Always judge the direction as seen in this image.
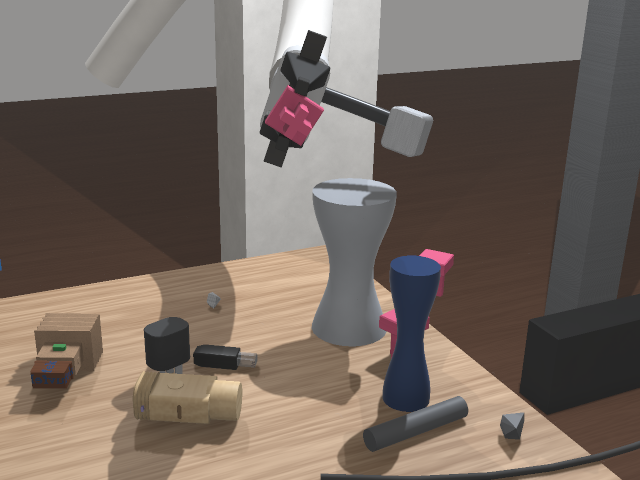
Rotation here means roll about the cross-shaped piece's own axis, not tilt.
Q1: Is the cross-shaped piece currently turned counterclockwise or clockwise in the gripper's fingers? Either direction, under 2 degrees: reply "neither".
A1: clockwise
